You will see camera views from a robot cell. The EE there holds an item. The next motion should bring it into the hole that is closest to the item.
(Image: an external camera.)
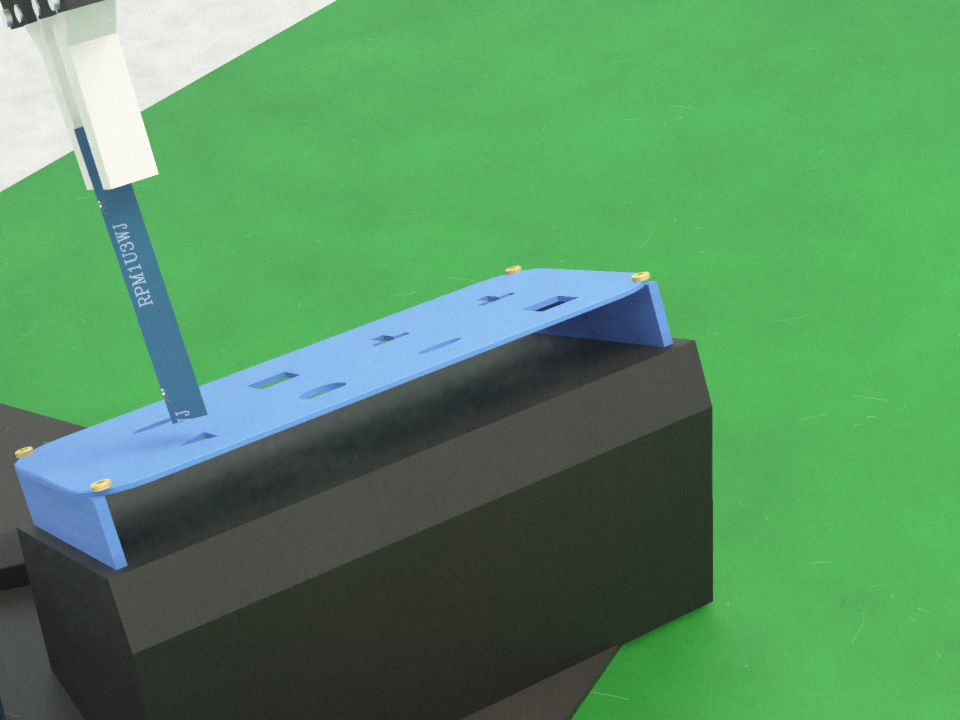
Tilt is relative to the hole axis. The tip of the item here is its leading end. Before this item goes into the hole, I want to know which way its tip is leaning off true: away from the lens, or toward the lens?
Away from the lens
